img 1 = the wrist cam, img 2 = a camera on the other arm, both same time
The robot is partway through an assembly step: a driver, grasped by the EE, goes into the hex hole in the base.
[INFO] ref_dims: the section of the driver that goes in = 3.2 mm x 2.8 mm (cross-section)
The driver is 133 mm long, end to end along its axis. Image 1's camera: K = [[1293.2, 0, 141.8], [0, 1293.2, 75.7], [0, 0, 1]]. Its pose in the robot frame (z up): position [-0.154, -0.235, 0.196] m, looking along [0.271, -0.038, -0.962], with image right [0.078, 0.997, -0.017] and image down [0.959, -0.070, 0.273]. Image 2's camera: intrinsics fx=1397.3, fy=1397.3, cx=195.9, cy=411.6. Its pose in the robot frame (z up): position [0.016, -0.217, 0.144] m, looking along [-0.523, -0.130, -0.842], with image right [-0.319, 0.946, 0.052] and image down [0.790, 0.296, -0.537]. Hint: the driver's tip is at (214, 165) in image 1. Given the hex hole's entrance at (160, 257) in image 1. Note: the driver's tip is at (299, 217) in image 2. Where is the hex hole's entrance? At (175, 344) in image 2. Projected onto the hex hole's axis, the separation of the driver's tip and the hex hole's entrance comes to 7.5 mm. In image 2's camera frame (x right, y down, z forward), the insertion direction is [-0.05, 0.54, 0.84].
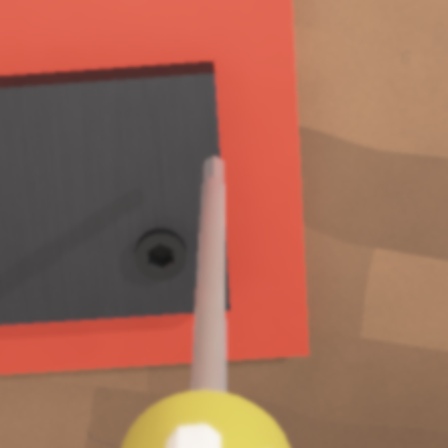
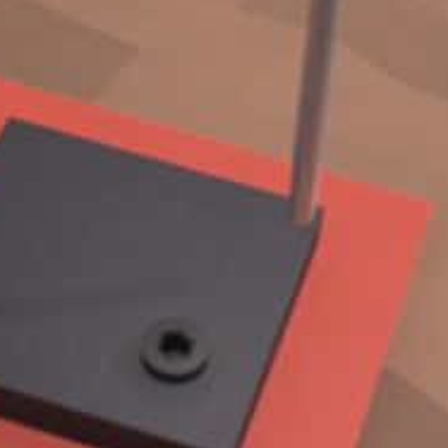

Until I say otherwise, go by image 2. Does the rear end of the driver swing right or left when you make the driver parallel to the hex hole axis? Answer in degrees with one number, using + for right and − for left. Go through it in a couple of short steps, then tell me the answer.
Tip at (299, 217)
20 mm back along its center line: (316, 83)
If it were straight, that would be at (321, 90)
The difference has a component of 6.3 px left
At about 9.69 px/mm, that's 6.3 / 9.69 = 0.7 mm
Its rear end leans asin(0.7 / 20) = 2° that way, so its tip points right
Final answer: 2

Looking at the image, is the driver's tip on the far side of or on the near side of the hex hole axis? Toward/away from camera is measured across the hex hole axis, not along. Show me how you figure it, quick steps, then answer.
Image 2: tip at (299, 217), hex hole at (175, 344)
Image 1: tip at (214, 165), hex hole at (160, 257)
Let g be the gap along the axis, d the offset away from image 2's camera, and s the offset to the right in image 2
s ≈ 12.3 mm
In image 2 it looks 15.6 mm out along the axis: 0.58 g + 0.81 d - 0.05 s = 15.6
In image 1 it looks -13.2 mm out along the axis: 0.4 g - 0.88 d - 0.26 s = -13.2
Solving: g = 7.4 mm, d = 14.7 mm
Final answer: Far side

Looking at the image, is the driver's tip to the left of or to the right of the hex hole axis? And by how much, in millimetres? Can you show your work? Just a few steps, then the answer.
Tip at (299, 217), hex hole at (175, 344)
Gap along the axis ≈ 7.5 mm
Pushed straight in, it lands at (292, 257)
Its miss has a component of 105.6 px right
Scale that way ≈ 8.56 px/mm
Offset = 105.6 / 8.56 = 12.3 mm
Final answer: 12.3 mm right

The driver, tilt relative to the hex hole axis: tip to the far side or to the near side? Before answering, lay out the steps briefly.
Tip at (299, 217)
20 mm back along its center line: (316, 83)
If it were straight, that would be at (321, 90)
The difference has a component of 6.7 px to the far side
At about 6.9 px/mm, that's 6.7 / 6.9 = 1.0 mm
Its rear end leans asin(1.0 / 20) = 3° that way, so its tip points to the near side
Final answer: Near side
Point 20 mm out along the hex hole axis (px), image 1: (160, 316)
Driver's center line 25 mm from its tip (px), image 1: (212, 226)
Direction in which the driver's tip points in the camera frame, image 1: [0.06, -0.24, 0.97]
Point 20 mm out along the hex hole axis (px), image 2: (182, 231)
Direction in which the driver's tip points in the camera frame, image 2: [-0.03, 0.58, 0.81]
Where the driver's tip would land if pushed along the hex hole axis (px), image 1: (212, 149)

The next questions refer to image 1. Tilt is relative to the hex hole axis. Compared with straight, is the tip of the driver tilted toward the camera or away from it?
The tip is tilted 2° away from the camera.

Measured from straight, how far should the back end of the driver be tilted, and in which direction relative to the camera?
2°, away from the camera
